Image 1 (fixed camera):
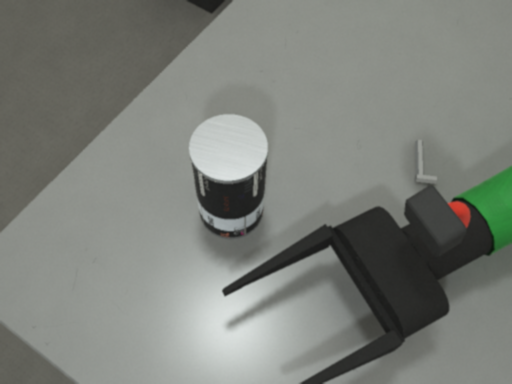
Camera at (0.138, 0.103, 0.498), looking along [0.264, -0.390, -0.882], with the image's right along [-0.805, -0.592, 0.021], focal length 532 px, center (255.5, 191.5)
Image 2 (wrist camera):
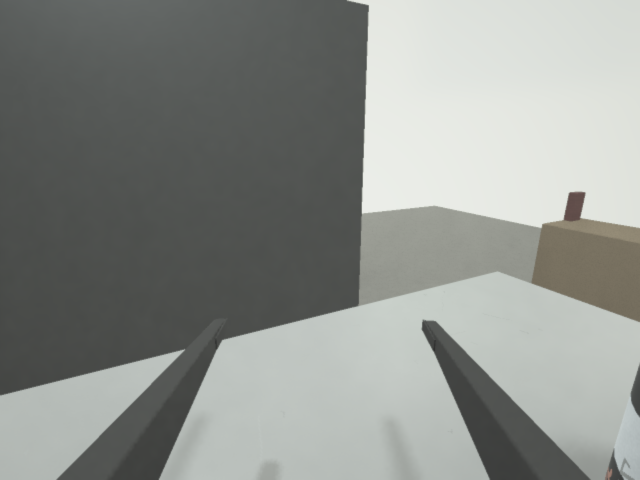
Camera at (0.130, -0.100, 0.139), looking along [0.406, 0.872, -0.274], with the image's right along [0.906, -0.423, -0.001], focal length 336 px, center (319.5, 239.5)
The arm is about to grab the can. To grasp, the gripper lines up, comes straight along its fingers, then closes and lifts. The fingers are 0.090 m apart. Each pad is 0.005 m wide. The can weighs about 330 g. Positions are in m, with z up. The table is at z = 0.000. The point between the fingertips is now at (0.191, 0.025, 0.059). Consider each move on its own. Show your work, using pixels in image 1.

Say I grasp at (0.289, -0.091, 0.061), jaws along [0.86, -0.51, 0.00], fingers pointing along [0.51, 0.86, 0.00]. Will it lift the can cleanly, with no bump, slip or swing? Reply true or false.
Open fingertips: (221, 143) and (258, 219)
Their height above the table: 0.061 m
Way in: clear.
The fingers overlap it by 0.024 m from their tips.
Width at the pads: 0.062 m
Once gripped, the pads press on it about 15° from head-on.
Weight: about 330 g
Center of mass: (230, 181)
The pads can hold that.
Answer: true

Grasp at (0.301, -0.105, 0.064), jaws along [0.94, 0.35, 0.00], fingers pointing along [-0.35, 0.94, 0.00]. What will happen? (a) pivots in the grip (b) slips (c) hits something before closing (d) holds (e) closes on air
Open fingertips: (194, 149) and (284, 172)
Their height above the table: 0.064 m
Way in: clear.
The fingers overlap it by 0.011 m from their tips.
They meet a corner or a slope.
That's too steep for friction to hold.
Answer: b

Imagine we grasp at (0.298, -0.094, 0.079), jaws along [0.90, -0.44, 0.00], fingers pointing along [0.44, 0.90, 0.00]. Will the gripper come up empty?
Open fingertips: (212, 126) and (256, 201)
Their height above the table: 0.079 m
Way in: clear.
The fingers overlap it by 0.025 m from their tips.
Width at the pads: 0.062 m
Once gripped, the pads press on it about 15° from head-on.
Weight: about 330 g
Center of mass: (230, 181)
The pads can hold that.
Answer: No.
